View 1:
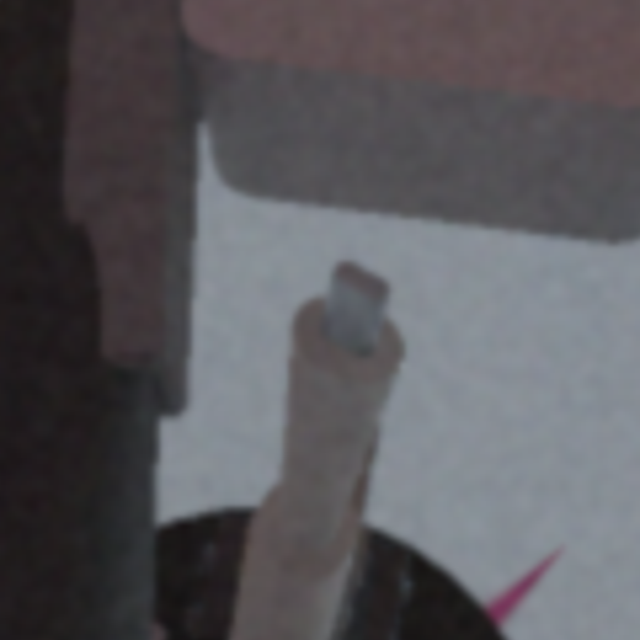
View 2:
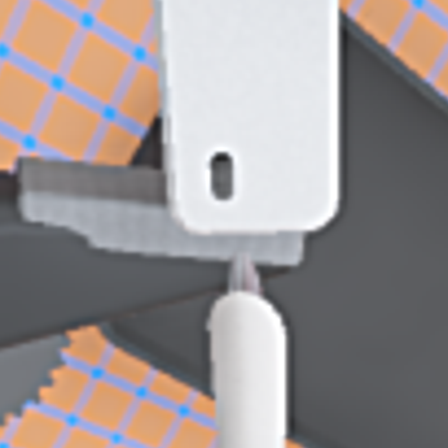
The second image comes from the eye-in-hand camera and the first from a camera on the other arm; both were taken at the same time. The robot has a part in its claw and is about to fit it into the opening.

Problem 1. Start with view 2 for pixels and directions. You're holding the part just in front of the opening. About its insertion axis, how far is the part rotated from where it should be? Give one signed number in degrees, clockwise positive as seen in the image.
-18.1°
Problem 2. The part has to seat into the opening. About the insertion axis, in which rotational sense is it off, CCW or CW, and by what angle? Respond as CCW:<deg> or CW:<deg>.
CCW:18.1
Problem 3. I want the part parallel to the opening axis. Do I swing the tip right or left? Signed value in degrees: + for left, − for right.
2.1
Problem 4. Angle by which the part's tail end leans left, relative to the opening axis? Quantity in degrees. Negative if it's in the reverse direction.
2.1
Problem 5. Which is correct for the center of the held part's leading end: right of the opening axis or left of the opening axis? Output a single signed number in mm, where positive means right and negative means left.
2
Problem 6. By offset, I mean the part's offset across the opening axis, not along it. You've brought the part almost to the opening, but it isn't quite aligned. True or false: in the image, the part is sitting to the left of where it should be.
False
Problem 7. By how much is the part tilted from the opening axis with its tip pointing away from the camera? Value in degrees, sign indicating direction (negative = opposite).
-8.5
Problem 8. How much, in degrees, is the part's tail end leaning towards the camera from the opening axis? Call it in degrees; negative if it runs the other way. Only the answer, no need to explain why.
-8.5
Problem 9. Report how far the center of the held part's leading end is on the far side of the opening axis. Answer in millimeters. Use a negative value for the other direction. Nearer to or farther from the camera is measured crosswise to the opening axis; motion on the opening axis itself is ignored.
-1
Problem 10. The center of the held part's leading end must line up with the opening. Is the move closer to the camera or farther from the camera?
Farther
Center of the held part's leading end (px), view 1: [362, 279]
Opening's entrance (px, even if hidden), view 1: [326, 131]
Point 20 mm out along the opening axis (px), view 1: [343, 281]
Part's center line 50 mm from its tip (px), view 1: [304, 533]
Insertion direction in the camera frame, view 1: [0.04, -0.59, -0.81]
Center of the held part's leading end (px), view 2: [245, 270]
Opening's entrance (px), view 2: [222, 176]
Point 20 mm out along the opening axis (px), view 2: [229, 269]
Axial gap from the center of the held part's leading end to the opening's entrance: 22 mm
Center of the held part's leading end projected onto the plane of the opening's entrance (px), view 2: [235, 166]
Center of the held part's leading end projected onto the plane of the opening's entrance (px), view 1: [346, 113]
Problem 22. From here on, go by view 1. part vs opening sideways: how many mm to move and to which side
1 mm, left
